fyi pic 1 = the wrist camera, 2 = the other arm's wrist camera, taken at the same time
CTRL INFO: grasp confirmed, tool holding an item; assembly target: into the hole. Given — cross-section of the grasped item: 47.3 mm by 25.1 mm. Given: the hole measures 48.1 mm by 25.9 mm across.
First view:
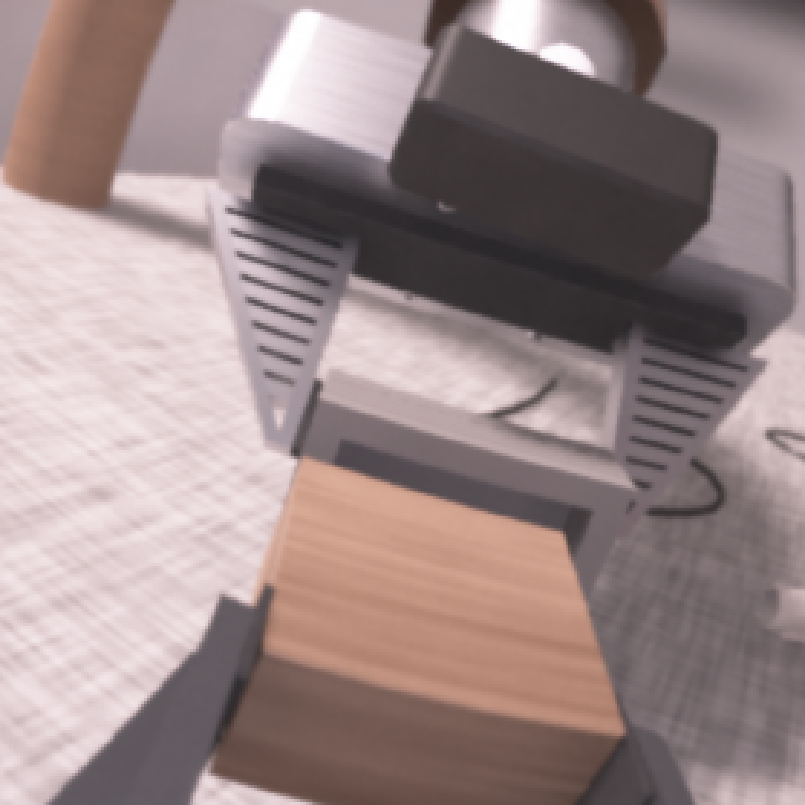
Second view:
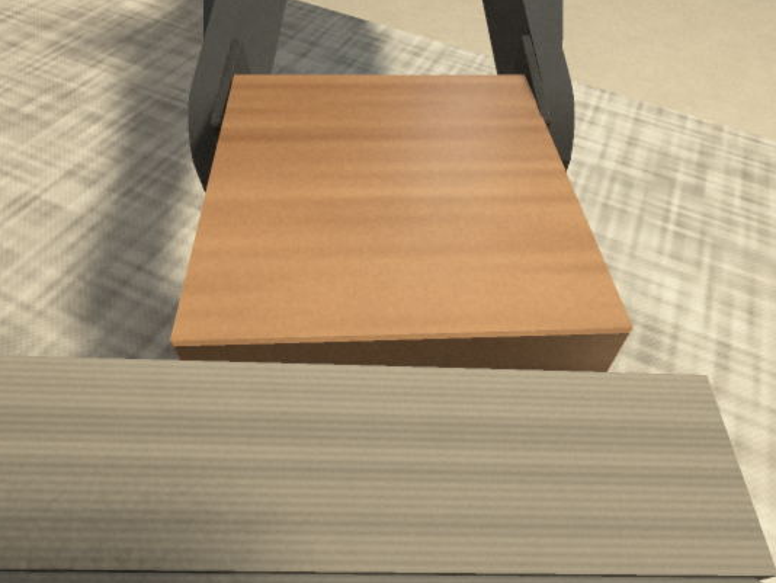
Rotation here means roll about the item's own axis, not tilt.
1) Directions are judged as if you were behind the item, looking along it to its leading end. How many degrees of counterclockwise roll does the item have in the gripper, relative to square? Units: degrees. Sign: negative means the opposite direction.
2
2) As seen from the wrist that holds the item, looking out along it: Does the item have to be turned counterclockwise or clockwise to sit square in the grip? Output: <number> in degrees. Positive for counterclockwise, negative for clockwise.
-2
